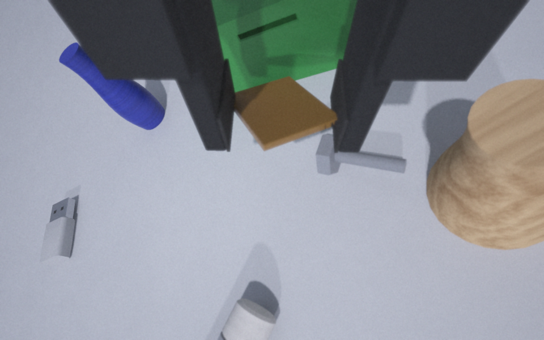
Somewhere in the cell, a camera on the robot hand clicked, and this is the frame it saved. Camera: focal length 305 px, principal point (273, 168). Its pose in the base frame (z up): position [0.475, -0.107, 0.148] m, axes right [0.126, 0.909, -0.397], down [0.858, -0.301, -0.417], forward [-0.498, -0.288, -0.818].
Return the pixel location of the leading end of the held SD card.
(258, 88)
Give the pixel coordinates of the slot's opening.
(266, 28)
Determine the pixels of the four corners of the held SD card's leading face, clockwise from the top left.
(225, 95), (289, 75), (289, 81), (226, 100)
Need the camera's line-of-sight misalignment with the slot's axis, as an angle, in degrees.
39°
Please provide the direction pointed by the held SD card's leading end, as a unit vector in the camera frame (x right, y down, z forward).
[-0.42, -0.58, 0.70]
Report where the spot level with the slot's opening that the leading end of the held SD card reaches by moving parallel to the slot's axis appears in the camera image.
(260, 29)
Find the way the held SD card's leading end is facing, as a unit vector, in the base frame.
[-0.90, -0.41, -0.16]
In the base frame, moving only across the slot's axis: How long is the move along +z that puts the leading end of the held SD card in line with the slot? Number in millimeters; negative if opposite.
-0.3
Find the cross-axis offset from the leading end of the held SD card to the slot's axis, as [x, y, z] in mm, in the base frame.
[0.3, 2.3, -0.3]
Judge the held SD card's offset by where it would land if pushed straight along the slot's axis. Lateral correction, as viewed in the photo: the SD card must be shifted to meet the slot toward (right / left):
Right
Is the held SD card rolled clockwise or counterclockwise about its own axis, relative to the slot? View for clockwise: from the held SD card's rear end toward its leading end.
clockwise
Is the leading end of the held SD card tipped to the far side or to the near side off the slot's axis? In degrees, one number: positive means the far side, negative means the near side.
25
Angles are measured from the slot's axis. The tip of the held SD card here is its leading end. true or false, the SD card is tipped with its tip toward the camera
false
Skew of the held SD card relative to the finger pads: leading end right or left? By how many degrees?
left, 27°
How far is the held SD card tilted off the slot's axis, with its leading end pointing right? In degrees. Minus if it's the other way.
-24
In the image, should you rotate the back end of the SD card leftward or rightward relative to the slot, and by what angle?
Leftward, 24°
